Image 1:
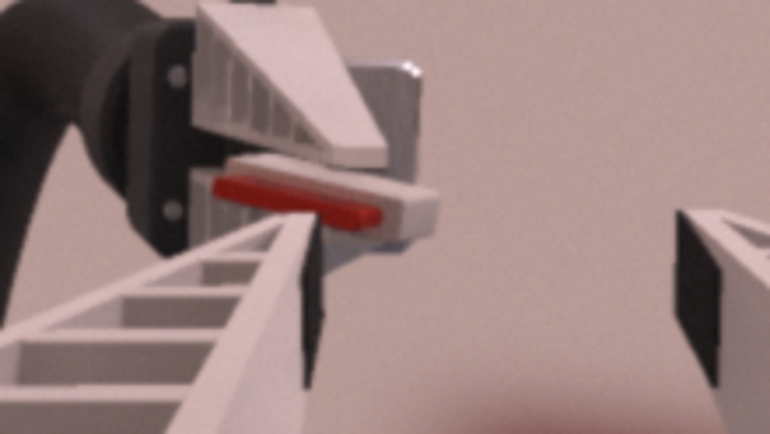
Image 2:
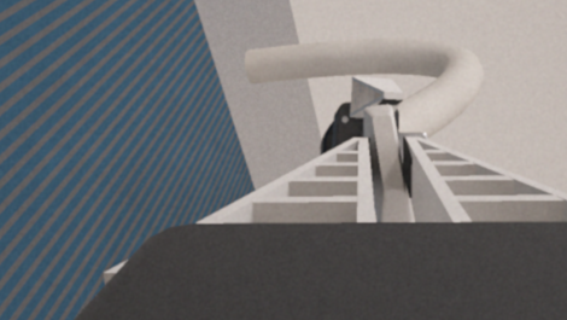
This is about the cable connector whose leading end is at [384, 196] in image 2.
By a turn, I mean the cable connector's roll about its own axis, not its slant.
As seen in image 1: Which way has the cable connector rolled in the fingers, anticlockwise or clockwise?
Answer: Clockwise
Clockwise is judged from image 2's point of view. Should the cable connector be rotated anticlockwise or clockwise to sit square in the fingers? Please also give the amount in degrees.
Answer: 7° clockwise
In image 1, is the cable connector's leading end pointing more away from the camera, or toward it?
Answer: Toward
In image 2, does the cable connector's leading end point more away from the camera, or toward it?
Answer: Away
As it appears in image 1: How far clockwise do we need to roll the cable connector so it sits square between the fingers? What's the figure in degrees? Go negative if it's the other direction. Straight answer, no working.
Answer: -7
